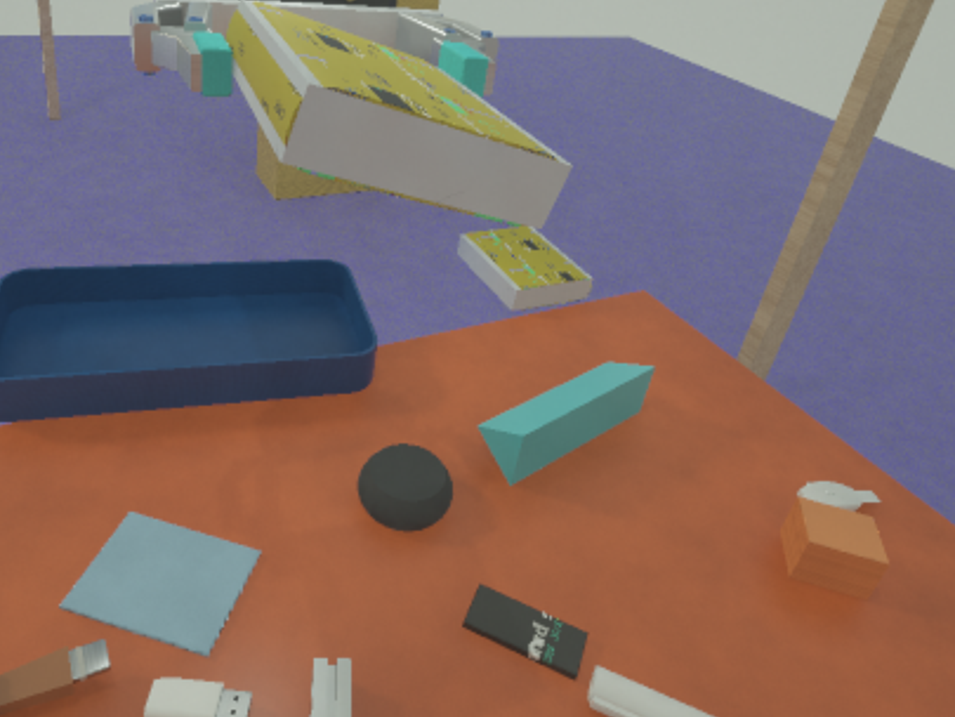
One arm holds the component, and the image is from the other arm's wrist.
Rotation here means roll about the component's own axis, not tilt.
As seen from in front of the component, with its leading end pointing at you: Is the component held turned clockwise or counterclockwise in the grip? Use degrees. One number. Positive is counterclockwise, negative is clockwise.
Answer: -16
